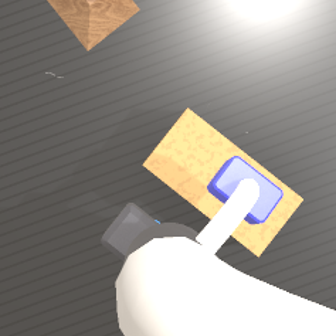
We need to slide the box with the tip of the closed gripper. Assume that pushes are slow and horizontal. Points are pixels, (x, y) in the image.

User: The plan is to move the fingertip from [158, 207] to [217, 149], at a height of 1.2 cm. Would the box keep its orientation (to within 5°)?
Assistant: No
